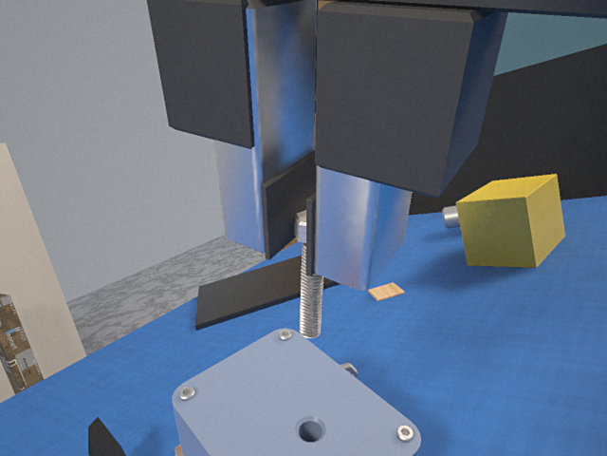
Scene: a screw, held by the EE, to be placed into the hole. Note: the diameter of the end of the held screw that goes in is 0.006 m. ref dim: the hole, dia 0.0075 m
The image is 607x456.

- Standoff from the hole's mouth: 36.7 mm
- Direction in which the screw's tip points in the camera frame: [-0.03, 0.90, 0.44]
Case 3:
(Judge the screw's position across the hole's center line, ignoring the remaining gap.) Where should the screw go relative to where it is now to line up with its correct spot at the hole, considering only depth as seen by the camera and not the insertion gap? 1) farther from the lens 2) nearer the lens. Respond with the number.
2
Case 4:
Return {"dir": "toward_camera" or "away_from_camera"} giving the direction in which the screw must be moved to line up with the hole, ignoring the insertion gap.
{"dir": "toward_camera"}
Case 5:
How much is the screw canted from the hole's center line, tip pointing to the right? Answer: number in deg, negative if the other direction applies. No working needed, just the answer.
-1.2
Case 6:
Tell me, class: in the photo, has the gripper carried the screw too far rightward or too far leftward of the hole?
It has carried it too far leftward.
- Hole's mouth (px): [310, 429]
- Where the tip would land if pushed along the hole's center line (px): [308, 420]
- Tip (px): [309, 332]
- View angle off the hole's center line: 36.6 degrees
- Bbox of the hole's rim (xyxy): [298, 418, 322, 440]
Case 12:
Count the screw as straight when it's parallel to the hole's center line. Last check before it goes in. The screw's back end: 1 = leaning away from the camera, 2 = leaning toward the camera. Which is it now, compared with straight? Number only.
1
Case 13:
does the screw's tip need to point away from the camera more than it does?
yes
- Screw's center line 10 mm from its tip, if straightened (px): [310, 303]
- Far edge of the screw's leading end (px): [309, 325]
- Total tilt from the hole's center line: 2.5 degrees
